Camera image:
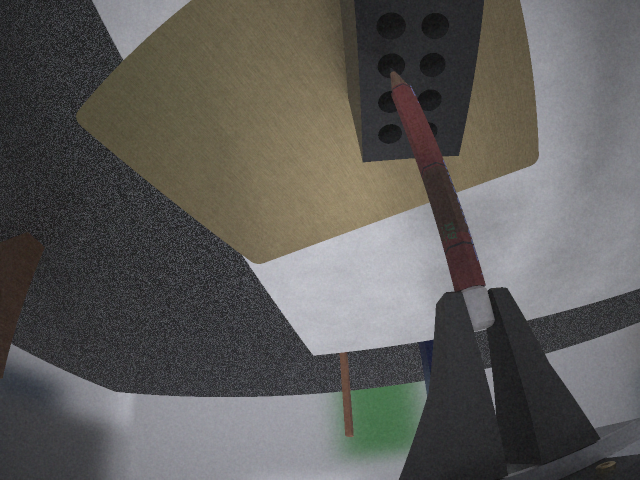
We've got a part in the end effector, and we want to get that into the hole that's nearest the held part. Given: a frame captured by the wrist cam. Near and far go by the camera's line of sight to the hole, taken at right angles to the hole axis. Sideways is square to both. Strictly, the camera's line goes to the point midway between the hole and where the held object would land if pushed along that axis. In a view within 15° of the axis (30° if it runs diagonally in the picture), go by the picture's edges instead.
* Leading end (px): (391, 68)
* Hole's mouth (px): (391, 66)
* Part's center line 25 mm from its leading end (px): (407, 104)
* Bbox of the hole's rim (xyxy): [377, 53, 405, 78]
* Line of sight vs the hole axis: 27°
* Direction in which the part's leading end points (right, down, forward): [-0.10, -0.90, 0.43]
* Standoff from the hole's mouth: 2.6 mm
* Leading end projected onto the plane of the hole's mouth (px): (389, 66)
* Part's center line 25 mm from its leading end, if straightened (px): (405, 95)

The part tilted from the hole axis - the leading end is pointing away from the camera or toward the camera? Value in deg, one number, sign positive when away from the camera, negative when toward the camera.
-10

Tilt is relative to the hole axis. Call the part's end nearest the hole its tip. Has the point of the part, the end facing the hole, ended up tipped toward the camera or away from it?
Toward the camera

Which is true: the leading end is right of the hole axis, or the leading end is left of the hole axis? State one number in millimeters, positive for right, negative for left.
-0.7
